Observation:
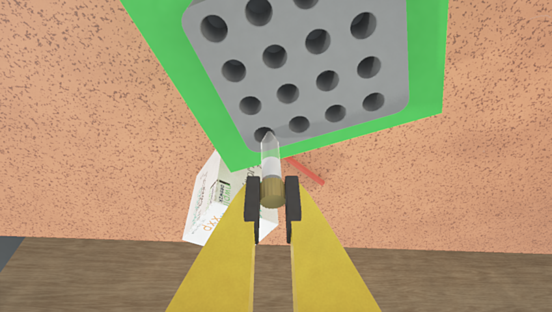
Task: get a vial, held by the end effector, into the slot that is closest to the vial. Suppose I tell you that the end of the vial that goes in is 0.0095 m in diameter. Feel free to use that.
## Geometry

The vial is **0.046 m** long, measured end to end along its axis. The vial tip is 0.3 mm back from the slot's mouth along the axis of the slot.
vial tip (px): (269, 132)
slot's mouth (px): (264, 135)
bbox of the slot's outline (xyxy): [254, 127, 274, 143]
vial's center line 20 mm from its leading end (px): (270, 159)
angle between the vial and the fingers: 5 deg
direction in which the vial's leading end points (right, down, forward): [-0.06, -0.73, 0.68]
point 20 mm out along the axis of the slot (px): (264, 159)
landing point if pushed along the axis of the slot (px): (269, 132)
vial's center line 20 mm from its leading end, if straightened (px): (270, 156)
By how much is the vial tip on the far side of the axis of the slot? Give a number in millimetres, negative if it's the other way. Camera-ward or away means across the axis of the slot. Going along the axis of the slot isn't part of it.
-2.1
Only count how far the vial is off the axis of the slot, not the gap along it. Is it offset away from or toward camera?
Toward
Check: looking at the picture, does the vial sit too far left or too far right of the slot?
Too far right
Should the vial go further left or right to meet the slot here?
left
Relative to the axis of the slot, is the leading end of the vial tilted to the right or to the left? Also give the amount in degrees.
0 deg
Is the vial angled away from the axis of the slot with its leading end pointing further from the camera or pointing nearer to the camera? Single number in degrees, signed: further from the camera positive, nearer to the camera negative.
-6
